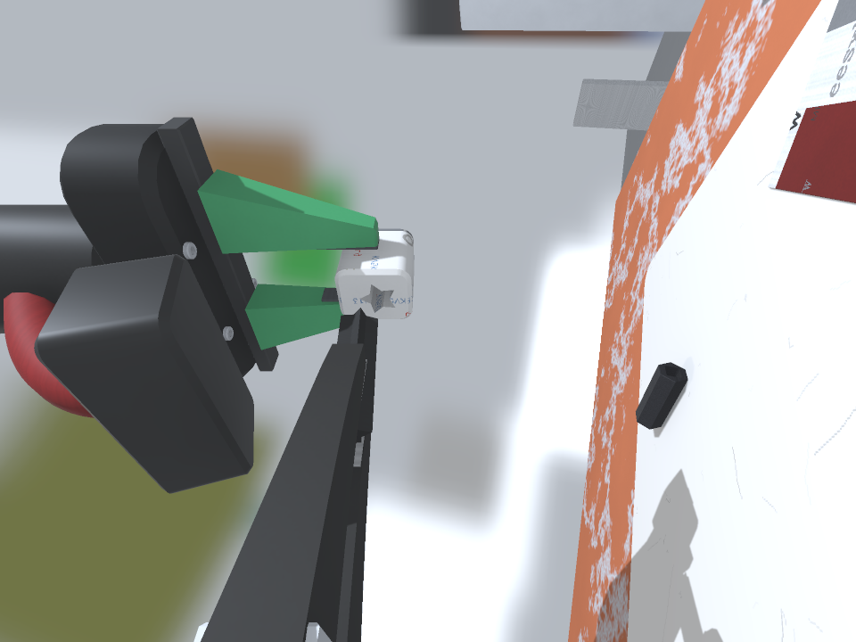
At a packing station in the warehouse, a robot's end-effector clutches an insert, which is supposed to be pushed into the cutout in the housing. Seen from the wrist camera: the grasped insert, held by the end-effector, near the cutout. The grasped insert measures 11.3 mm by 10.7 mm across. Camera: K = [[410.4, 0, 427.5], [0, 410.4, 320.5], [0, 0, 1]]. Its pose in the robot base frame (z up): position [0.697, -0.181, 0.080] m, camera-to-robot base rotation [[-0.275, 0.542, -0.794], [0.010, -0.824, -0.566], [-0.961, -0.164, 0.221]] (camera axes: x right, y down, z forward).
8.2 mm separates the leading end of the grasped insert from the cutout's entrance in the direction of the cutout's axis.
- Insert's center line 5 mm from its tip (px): (358, 333)
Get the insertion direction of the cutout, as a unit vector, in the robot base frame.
[-0.95, 0.14, 0.27]
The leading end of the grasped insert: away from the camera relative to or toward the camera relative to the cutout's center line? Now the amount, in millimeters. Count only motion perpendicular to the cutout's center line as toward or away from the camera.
Away, 3.2 mm
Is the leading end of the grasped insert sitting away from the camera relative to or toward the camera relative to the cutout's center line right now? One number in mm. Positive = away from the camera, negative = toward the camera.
3.2
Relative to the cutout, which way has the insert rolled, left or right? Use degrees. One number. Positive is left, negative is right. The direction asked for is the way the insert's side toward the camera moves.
-28.7
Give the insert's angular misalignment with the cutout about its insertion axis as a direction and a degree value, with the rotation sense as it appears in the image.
clockwise 28.7 deg
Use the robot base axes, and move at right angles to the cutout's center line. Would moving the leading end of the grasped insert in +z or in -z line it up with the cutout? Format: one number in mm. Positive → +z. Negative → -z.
-5.4
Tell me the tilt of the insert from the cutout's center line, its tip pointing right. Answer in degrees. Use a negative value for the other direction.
-3.3
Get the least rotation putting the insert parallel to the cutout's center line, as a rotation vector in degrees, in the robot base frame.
[1, -3, 3]
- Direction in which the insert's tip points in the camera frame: [-0.05, -0.72, 0.69]
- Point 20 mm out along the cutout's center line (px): (372, 343)
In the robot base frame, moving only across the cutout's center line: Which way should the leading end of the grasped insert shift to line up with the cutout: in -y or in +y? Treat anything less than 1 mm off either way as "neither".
+y
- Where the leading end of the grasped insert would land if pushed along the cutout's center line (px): (362, 303)
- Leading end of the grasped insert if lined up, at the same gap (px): (376, 316)
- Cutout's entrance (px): (379, 299)
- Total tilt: 4.4 deg
